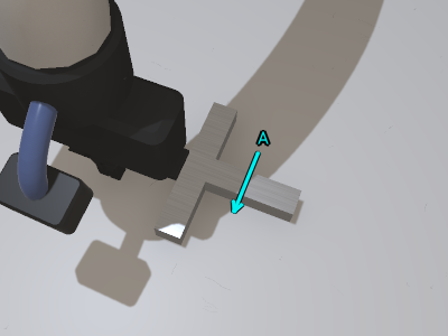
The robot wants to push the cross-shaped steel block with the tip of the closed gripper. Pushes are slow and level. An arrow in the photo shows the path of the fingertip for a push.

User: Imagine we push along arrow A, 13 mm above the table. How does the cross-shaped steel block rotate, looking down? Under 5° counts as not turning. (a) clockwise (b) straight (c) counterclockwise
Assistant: a
